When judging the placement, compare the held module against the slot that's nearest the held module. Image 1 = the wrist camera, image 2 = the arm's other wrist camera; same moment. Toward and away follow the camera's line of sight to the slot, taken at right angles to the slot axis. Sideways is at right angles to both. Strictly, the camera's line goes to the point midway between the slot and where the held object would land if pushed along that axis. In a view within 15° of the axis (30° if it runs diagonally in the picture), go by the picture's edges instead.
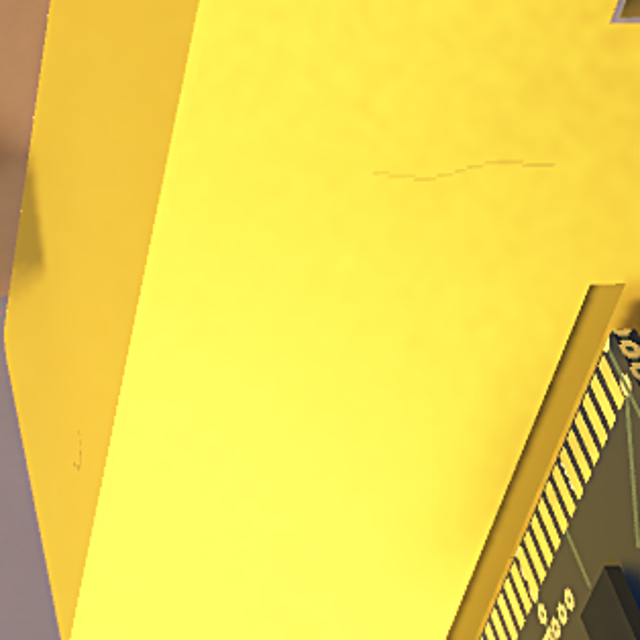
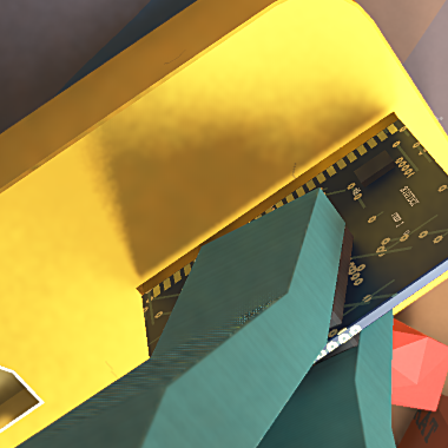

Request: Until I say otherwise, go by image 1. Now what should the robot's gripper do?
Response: It's lined up and straight, so push it straight in.

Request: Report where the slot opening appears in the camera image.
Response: [513, 511]

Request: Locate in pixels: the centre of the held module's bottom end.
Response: [526, 549]

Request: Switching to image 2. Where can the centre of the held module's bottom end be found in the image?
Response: [273, 210]

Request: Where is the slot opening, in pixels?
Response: [269, 204]

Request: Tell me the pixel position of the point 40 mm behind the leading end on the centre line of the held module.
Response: [318, 316]

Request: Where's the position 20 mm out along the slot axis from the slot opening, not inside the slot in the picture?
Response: [288, 250]

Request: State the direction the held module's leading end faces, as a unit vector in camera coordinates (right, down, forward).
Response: [-0.27, -0.34, 0.90]

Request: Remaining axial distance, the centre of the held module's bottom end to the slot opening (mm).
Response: 3.0 mm

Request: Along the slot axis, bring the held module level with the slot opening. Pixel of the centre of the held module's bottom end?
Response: [270, 203]

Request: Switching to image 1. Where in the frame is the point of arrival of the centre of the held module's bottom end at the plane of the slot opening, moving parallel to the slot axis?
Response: [511, 513]

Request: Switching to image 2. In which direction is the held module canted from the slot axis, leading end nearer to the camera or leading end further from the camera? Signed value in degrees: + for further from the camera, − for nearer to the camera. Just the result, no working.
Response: 0
